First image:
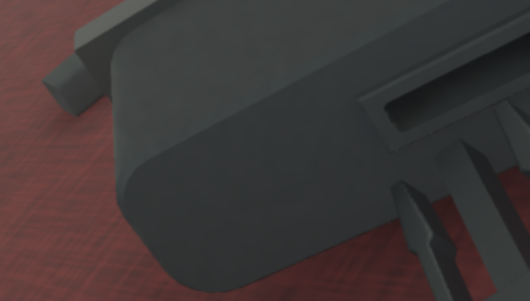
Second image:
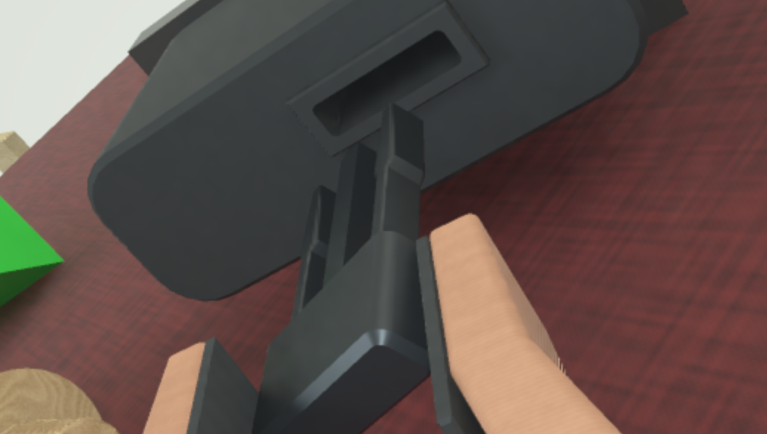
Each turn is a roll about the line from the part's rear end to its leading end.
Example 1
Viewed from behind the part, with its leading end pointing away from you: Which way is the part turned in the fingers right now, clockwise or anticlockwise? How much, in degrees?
Anticlockwise, 26 degrees
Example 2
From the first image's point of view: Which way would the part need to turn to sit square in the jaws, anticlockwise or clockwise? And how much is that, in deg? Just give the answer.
Clockwise, 26 degrees
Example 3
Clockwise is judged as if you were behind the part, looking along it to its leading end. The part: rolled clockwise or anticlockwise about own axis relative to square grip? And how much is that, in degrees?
Anticlockwise, 26 degrees
